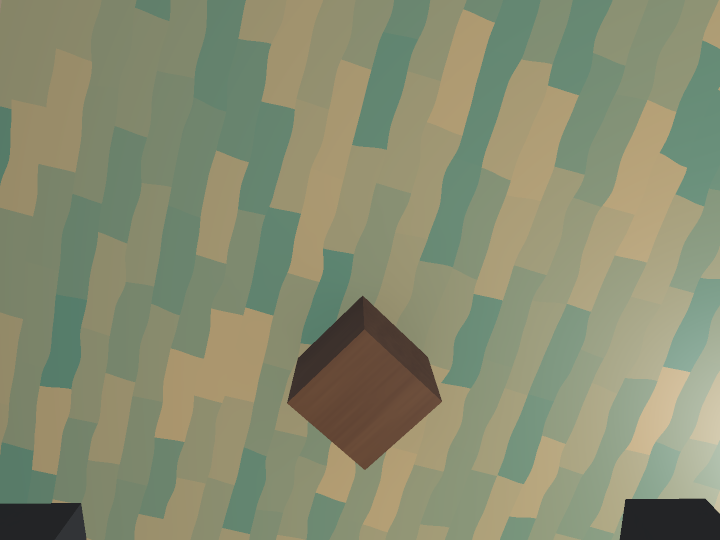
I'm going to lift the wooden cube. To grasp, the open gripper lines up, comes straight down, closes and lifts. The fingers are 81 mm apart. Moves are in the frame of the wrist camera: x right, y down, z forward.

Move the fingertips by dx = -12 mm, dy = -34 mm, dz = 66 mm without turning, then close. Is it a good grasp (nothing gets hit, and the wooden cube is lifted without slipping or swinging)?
No.
